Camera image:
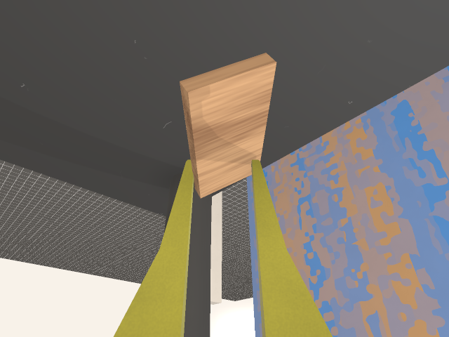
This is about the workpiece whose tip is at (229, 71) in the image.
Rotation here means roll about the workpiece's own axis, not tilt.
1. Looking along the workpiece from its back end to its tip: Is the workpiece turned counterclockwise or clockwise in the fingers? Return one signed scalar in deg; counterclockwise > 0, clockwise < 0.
-29
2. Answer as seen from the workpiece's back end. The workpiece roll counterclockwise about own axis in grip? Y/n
No
